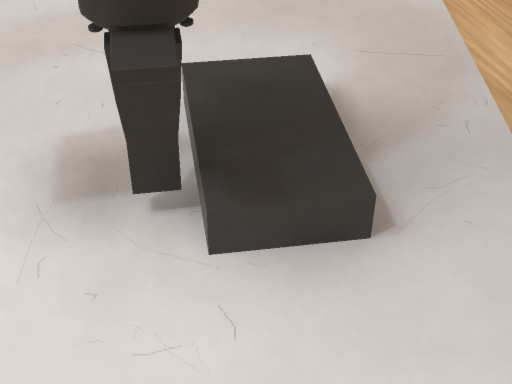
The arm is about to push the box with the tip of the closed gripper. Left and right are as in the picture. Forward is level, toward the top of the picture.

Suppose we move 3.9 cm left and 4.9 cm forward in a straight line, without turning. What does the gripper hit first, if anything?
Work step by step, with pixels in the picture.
Path of the gripper's tip: (156, 185) to (87, 123)
Height above the table: 1.4 cm to 1.4 cm
Nothing is in the way.
Answer: Nothing
